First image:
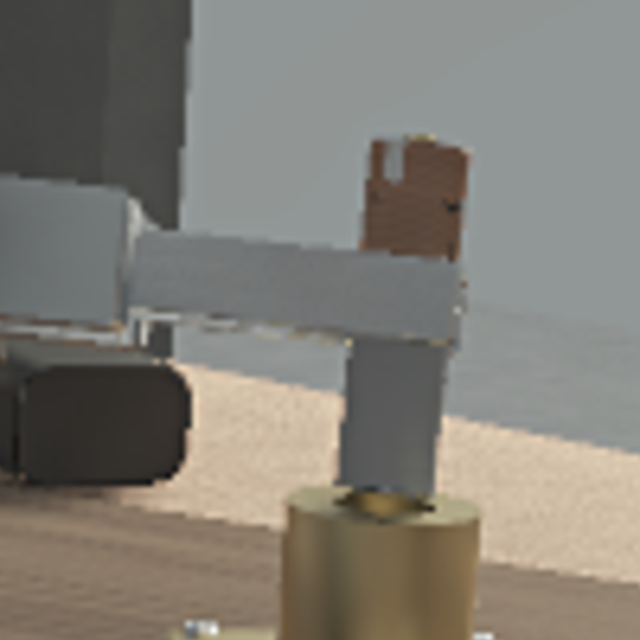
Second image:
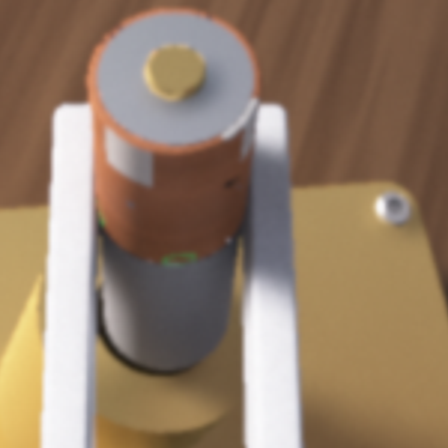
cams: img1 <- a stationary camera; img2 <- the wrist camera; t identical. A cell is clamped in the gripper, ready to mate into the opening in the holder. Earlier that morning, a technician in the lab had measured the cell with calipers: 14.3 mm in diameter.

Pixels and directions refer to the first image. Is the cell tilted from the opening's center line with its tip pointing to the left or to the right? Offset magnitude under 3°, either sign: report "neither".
neither

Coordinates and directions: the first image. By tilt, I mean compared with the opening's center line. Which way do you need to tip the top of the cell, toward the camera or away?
toward

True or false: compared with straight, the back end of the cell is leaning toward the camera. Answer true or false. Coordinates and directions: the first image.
false
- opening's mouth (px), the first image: [384, 504]
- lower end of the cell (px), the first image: [383, 493]
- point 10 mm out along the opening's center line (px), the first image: [389, 435]
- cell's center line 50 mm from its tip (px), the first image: [420, 145]
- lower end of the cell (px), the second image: [167, 313]
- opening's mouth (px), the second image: [155, 316]
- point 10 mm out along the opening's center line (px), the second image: [178, 284]
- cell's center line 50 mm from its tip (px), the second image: [175, 76]
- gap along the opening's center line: 2 mm
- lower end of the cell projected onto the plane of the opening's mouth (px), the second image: [163, 318]
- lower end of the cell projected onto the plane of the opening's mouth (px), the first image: [382, 505]

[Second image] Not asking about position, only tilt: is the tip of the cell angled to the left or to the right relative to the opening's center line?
right

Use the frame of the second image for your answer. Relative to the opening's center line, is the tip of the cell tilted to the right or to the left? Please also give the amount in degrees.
right, 13.9°
